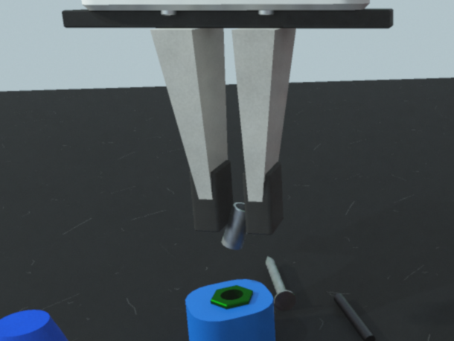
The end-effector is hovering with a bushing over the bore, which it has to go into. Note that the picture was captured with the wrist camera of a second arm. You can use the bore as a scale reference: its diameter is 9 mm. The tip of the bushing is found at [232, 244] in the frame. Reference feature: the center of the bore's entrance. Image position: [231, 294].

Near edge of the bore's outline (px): [232, 300]
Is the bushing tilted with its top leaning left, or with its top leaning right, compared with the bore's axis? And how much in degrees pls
Right, 19°
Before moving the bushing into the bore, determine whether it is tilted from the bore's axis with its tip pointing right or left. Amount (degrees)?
Left, 19°
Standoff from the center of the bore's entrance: 0.0201 m
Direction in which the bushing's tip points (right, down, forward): [-0.33, 0.89, 0.30]
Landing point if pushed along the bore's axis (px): [235, 289]
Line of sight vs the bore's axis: 62°
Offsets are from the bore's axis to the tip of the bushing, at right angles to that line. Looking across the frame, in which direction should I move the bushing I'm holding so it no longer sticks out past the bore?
To the left.
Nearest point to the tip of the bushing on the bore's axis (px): [228, 248]
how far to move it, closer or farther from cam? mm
closer, 3.7 mm
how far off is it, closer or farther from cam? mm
farther, 3.7 mm
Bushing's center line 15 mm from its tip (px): [242, 210]
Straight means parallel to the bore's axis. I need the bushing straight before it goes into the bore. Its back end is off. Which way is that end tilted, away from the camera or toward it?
Toward the camera.
